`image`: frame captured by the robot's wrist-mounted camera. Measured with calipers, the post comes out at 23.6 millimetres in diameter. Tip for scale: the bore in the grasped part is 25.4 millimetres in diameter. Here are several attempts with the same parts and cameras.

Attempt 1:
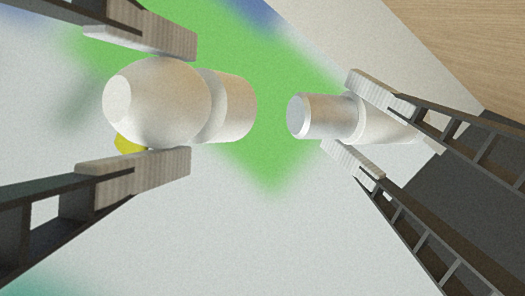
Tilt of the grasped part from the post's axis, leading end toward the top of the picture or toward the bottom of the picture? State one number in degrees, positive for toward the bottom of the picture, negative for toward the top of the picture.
0.9
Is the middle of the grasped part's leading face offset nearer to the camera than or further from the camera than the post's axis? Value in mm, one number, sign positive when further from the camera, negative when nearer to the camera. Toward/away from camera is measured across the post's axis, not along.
-2

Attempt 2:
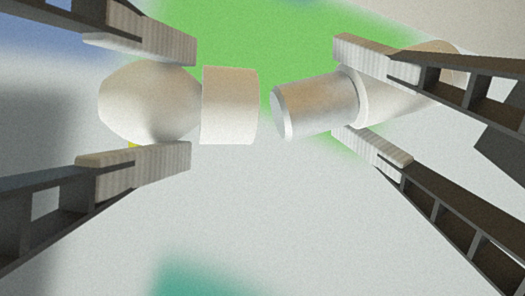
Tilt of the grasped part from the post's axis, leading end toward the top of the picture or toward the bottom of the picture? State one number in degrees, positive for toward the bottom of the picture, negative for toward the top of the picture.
16.5
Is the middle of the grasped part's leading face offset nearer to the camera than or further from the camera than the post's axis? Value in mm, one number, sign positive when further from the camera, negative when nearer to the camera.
-1

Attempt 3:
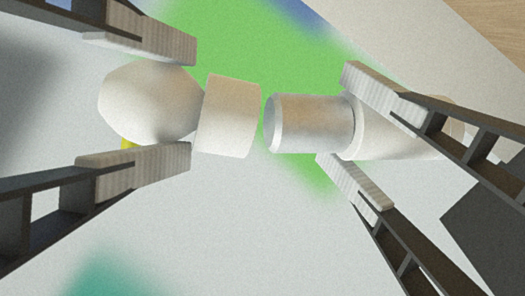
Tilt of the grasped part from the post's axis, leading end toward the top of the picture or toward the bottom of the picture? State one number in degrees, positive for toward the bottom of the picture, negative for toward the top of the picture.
9.2
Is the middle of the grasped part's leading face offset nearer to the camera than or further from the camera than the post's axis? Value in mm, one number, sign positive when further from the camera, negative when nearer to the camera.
4

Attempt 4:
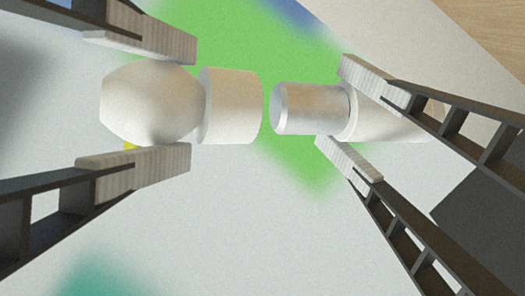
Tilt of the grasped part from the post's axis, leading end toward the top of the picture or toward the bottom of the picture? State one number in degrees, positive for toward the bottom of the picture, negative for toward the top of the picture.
0.6
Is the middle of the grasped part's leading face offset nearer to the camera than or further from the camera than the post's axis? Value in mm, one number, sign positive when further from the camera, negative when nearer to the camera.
-6

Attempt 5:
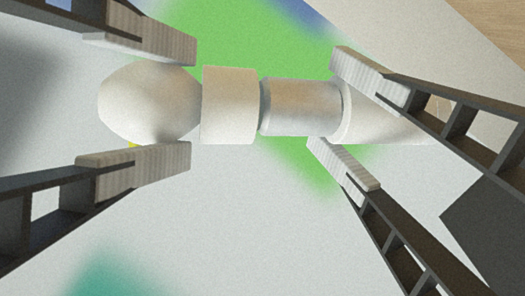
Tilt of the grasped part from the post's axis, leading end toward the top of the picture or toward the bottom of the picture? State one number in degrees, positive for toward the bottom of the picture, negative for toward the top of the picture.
-0.1
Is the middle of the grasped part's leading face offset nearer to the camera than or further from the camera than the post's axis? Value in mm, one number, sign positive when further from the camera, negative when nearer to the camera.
0

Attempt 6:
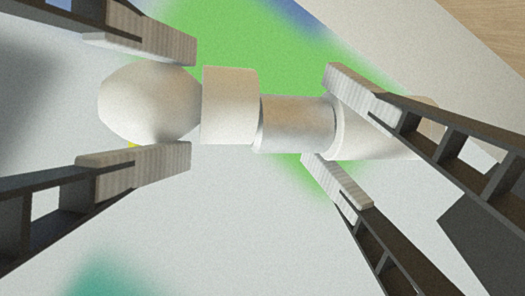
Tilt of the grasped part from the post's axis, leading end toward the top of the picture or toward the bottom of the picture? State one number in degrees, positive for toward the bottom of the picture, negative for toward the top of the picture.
0.0
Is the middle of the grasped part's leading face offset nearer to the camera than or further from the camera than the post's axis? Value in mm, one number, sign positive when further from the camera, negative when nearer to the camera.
-1

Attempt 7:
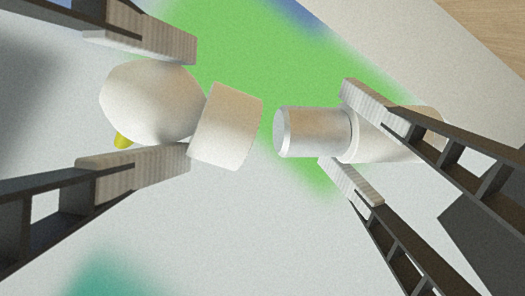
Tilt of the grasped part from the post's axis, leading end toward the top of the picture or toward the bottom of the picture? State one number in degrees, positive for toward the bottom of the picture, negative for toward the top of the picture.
18.5
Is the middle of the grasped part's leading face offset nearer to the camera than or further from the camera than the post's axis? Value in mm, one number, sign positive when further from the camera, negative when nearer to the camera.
-14

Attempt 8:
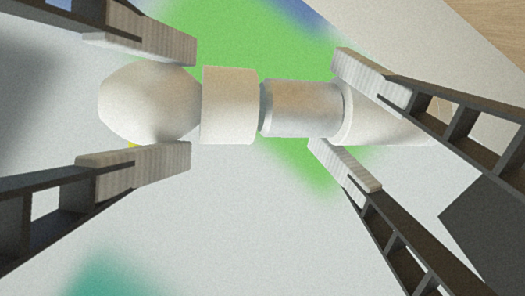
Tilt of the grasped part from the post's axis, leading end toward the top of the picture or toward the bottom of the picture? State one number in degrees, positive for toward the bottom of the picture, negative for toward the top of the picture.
0.0
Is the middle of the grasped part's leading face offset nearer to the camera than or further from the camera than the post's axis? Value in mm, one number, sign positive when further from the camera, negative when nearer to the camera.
0
